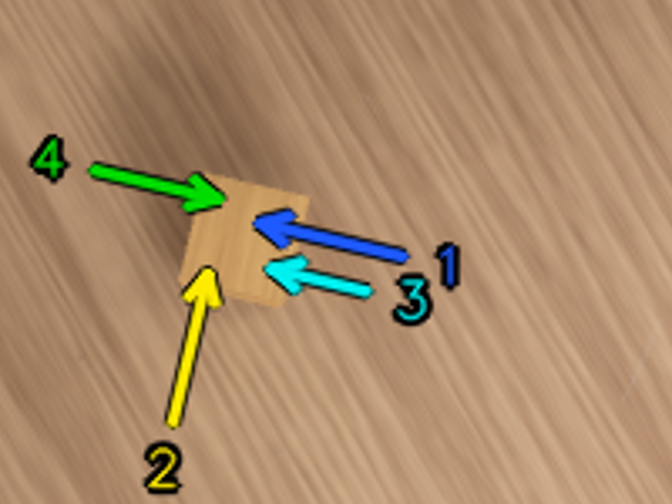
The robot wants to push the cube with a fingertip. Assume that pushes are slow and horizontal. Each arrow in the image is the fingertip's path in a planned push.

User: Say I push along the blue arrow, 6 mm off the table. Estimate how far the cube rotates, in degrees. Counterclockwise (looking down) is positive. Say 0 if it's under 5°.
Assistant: 33
